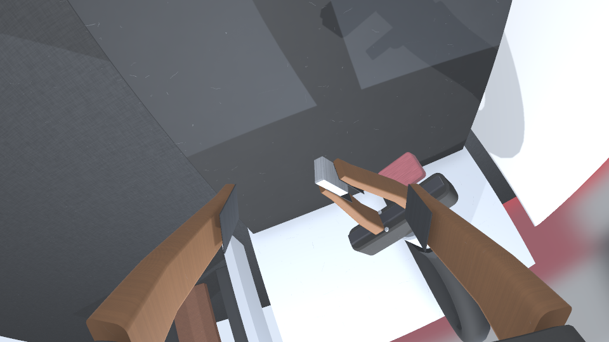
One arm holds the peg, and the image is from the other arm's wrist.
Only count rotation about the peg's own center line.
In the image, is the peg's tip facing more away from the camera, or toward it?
toward
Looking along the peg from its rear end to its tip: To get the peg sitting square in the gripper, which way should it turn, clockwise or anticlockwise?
clockwise
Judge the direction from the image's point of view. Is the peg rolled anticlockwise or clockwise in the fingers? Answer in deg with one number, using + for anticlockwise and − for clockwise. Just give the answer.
-15
